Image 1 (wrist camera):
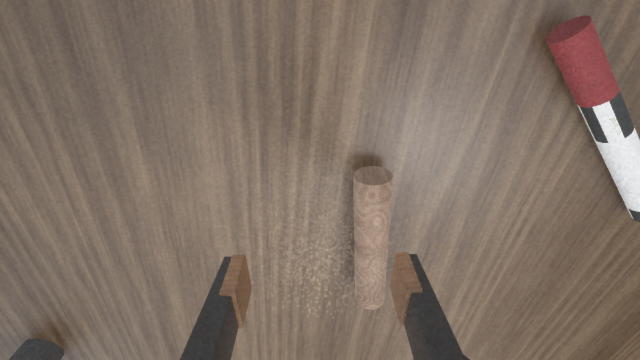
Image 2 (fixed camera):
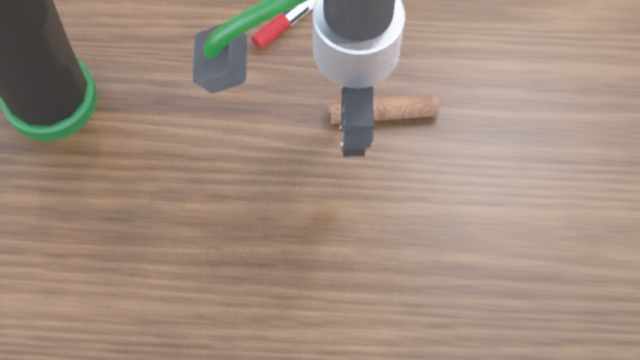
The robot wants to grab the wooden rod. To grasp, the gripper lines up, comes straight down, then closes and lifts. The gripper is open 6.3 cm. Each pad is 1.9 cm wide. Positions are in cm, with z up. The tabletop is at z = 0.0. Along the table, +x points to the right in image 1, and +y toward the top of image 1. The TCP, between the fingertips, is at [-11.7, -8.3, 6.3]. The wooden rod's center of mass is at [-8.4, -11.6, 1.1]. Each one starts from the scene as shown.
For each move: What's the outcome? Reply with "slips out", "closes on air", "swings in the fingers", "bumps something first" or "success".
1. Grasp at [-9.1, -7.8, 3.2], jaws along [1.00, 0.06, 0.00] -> closes on air
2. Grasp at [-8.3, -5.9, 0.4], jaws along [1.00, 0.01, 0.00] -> success
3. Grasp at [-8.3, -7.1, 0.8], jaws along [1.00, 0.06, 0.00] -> success
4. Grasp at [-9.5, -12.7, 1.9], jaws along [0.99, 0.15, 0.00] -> slips out
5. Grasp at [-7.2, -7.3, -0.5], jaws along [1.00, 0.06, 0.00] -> bumps something first
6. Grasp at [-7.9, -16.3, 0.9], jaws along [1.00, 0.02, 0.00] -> success
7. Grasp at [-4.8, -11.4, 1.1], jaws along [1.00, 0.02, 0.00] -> bumps something first
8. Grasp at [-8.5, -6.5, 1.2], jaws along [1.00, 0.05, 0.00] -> success
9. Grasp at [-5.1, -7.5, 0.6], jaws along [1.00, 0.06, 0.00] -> bumps something first
